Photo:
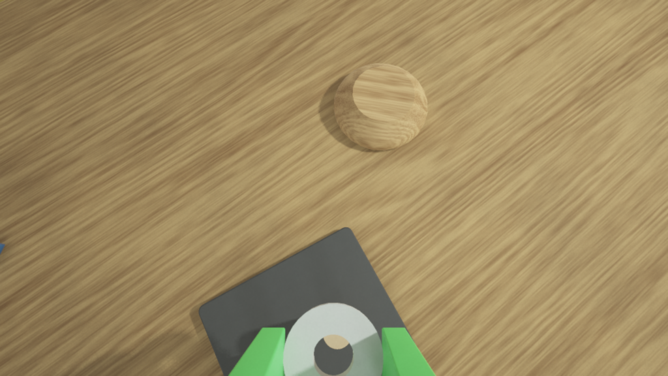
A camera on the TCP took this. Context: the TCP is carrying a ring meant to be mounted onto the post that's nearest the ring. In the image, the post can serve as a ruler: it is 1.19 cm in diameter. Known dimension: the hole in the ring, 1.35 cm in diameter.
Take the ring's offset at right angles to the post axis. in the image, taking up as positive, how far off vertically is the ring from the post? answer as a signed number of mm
-2.7 mm

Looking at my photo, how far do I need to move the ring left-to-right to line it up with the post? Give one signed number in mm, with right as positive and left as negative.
+1.3 mm
